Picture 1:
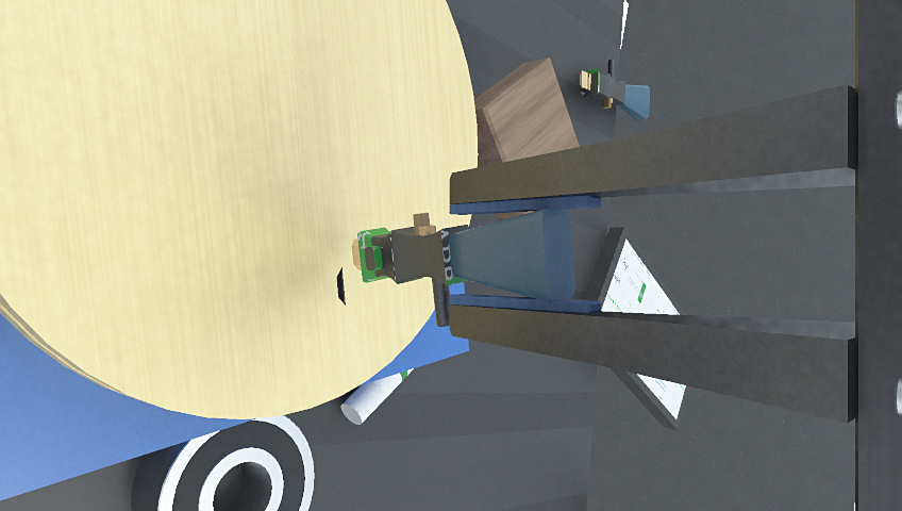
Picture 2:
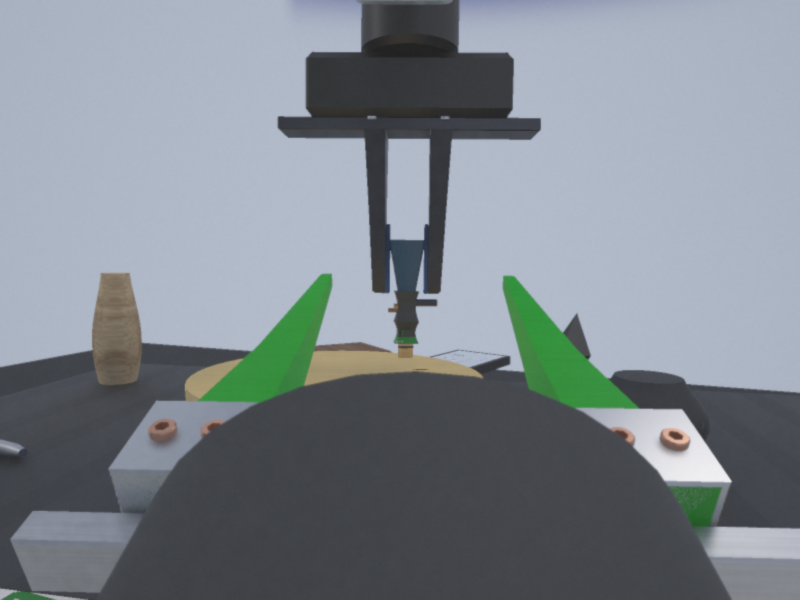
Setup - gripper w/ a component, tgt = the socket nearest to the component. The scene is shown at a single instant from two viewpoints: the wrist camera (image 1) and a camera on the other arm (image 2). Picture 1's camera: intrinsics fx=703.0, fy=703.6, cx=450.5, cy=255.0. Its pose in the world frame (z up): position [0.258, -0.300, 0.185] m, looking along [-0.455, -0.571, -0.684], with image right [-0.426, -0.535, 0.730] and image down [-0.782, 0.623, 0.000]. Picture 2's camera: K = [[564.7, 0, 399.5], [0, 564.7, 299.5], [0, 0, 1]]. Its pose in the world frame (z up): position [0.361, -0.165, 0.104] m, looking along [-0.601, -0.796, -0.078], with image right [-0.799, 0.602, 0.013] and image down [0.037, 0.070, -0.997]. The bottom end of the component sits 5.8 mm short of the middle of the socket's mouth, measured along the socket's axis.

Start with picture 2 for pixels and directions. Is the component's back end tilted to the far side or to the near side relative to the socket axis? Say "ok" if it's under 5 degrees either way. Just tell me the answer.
ok
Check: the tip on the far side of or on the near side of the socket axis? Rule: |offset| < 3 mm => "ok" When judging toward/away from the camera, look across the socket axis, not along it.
ok
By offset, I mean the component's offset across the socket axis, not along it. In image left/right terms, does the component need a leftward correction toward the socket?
No
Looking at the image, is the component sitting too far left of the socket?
Yes
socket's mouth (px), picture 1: (340, 286)
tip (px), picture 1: (354, 254)
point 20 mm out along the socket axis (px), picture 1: (395, 289)
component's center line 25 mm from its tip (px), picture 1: (429, 254)
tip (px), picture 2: (405, 357)
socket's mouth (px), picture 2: (421, 369)
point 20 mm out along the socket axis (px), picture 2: (421, 329)
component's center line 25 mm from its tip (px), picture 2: (406, 307)
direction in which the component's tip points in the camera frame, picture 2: [-0.01, 1.00, 0.06]
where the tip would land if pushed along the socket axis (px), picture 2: (405, 369)
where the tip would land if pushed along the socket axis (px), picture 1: (339, 254)
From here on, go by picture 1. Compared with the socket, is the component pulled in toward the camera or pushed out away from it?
Pulled in
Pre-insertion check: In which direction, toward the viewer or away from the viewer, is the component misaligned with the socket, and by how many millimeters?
Toward the viewer, 1 mm
